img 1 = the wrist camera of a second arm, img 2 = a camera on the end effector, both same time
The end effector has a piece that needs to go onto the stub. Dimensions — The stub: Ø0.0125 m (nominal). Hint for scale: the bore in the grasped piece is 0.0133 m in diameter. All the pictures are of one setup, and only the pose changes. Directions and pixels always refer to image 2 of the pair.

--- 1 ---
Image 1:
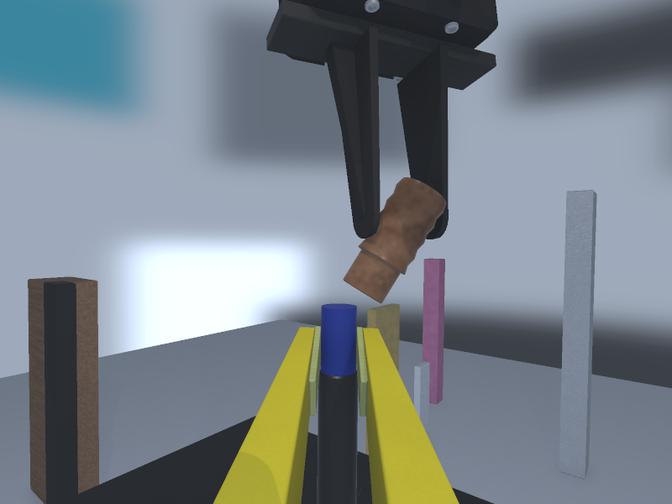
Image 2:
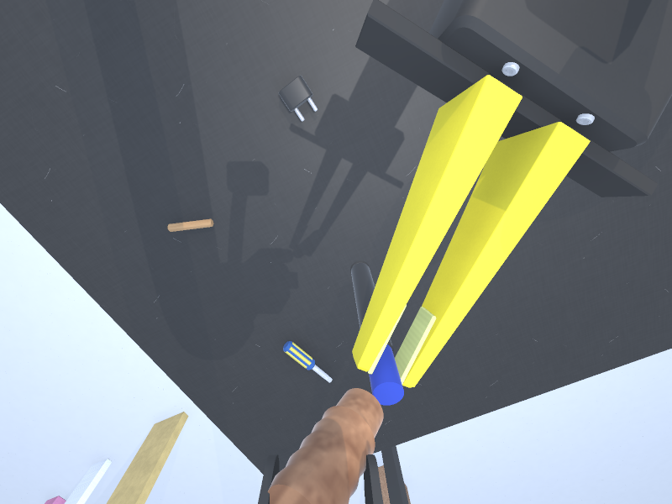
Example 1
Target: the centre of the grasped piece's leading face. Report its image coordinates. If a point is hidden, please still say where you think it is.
[362, 408]

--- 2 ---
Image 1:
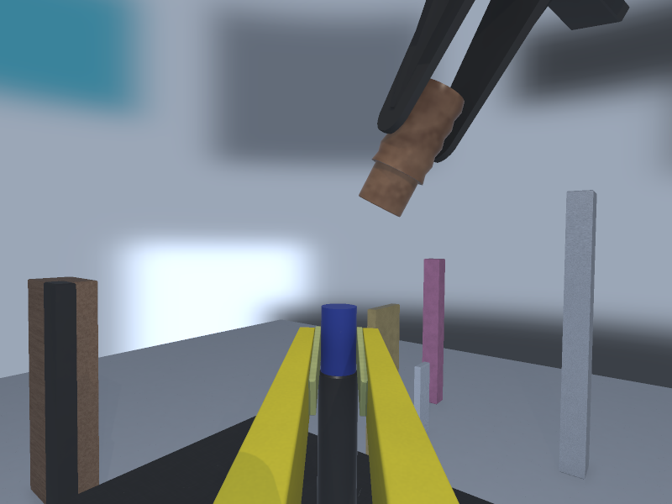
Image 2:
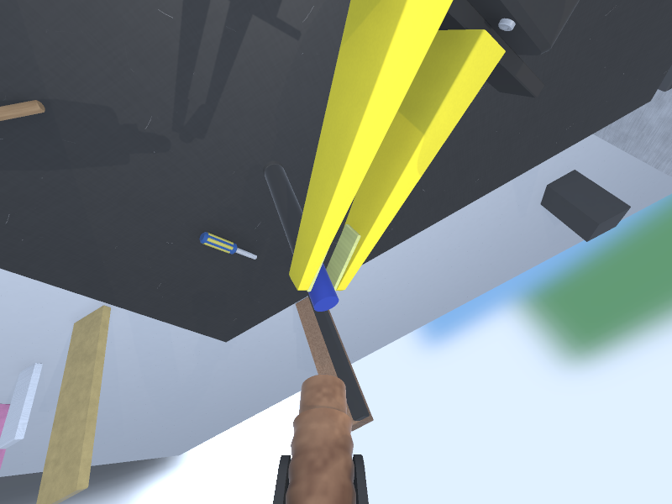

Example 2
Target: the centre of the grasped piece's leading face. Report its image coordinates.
[323, 387]

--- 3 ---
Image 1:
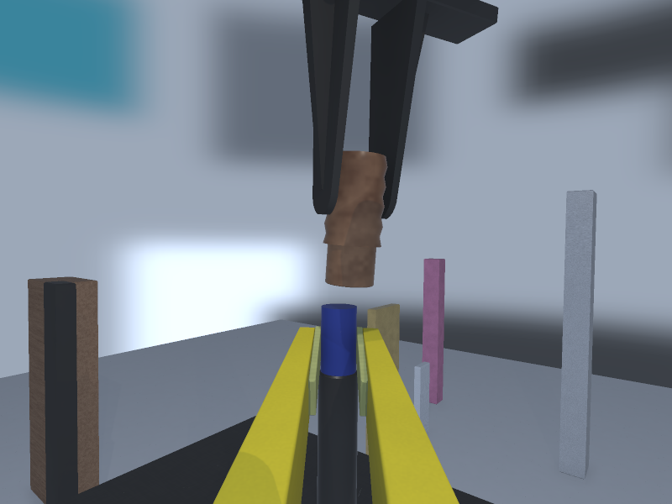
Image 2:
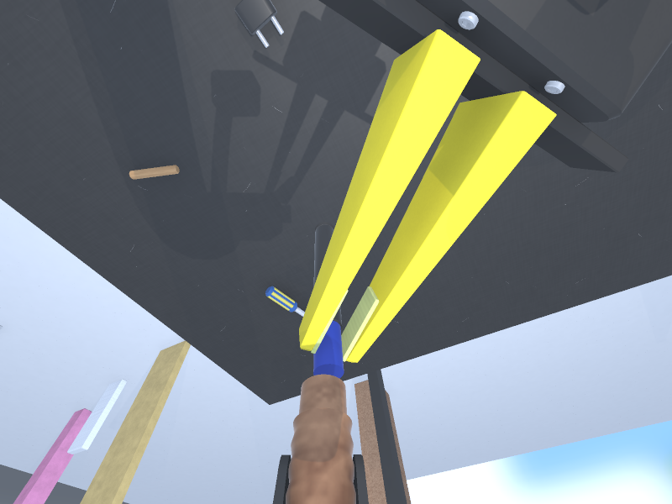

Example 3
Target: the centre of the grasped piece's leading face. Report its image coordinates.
[323, 387]

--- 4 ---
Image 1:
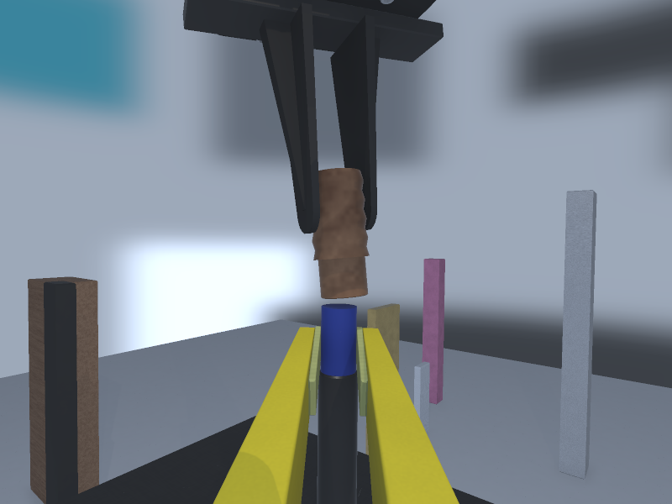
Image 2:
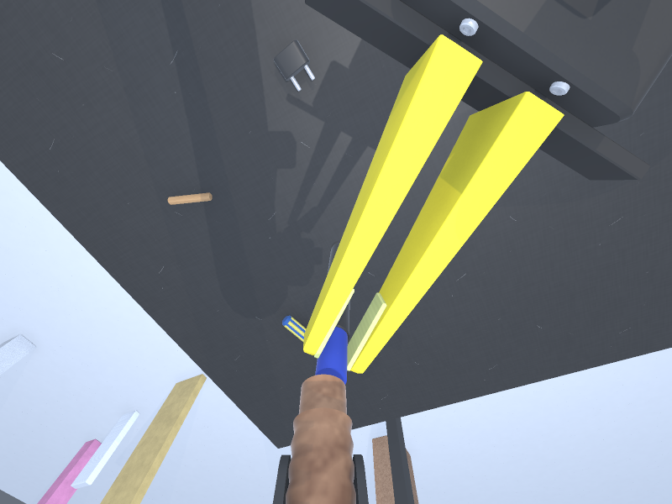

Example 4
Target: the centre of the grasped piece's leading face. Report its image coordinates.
[323, 387]

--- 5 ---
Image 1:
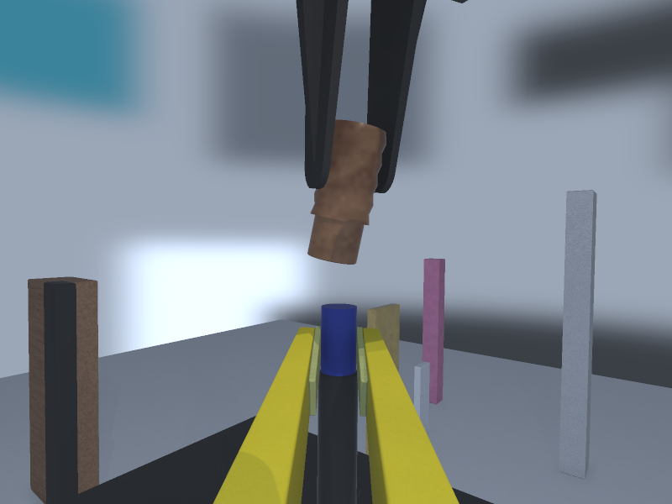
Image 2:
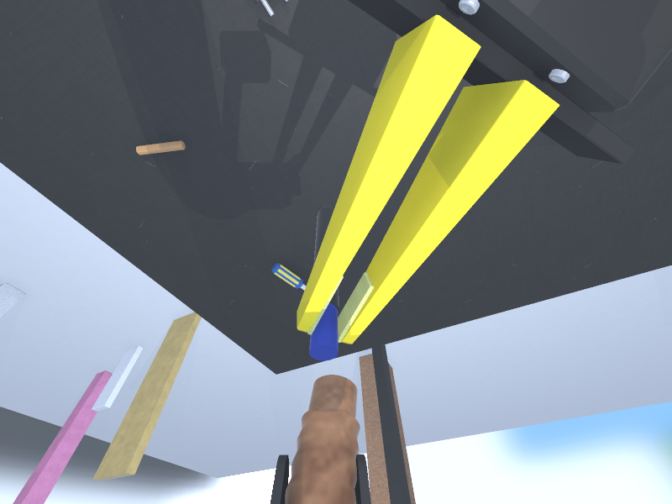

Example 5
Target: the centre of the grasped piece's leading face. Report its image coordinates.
[335, 388]
